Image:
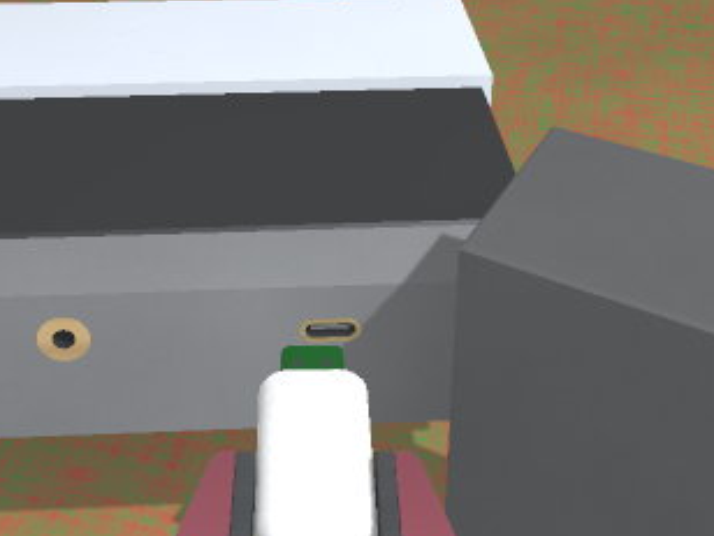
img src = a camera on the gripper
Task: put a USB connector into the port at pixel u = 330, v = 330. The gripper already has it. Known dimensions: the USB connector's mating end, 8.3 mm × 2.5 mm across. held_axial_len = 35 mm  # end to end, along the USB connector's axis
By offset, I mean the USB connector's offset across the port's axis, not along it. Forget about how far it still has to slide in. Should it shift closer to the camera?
No
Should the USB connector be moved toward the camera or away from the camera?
away from the camera
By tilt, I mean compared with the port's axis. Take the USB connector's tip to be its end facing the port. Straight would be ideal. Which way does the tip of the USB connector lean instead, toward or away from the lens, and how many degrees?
Toward the lens, 2°
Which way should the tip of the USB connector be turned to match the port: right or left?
Left
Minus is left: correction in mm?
3.0 mm
